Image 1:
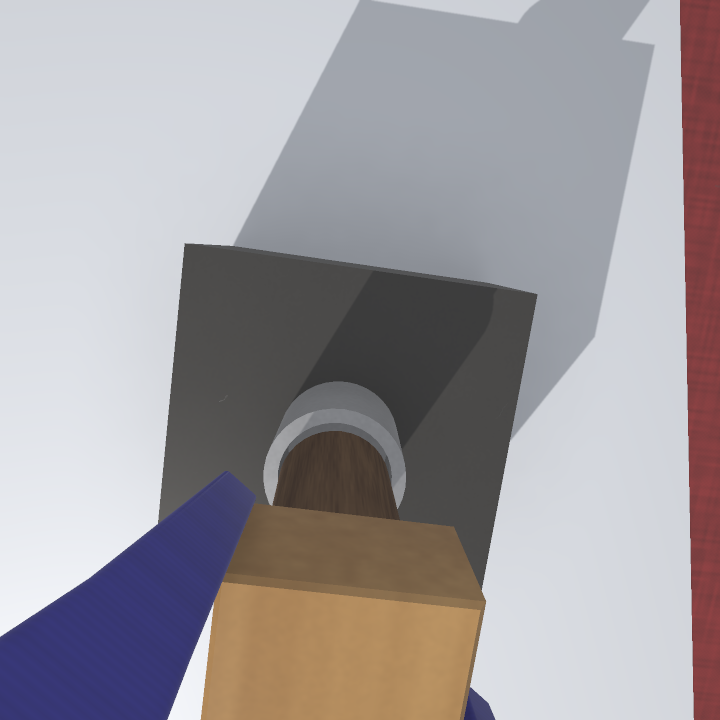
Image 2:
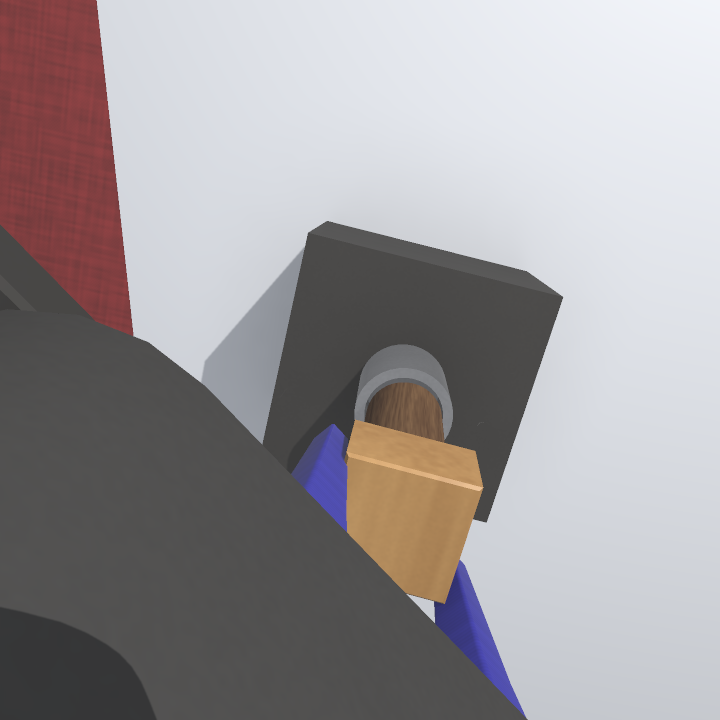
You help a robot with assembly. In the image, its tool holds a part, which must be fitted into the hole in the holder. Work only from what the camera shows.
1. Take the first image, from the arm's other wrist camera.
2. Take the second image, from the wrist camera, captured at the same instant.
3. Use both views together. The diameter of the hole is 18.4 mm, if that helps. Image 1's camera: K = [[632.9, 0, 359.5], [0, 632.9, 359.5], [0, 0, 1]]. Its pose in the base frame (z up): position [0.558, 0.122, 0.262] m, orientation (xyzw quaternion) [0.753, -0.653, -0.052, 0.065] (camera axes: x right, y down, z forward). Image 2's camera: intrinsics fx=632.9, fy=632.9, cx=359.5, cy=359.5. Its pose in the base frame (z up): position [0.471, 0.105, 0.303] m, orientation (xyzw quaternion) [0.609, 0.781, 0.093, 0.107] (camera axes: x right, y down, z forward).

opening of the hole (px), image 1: (334, 478)
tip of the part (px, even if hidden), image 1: (334, 479)
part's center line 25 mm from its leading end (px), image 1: (334, 553)
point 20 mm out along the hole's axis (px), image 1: (329, 531)
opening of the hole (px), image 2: (403, 415)
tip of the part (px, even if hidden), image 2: (404, 415)
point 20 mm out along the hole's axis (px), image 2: (404, 450)
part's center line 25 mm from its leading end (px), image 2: (401, 459)
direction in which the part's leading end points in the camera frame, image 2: [0.09, -0.26, 0.96]
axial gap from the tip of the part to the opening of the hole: 0.4 mm
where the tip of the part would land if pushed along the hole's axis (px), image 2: (404, 414)
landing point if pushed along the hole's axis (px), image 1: (334, 478)
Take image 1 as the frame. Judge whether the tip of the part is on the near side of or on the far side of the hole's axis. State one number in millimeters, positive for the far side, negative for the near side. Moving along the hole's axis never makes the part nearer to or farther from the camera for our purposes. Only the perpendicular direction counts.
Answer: 0.1
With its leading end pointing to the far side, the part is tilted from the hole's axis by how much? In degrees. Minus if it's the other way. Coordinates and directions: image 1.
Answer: 0
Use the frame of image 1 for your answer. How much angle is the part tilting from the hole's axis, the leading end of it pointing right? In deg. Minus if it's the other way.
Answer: -2
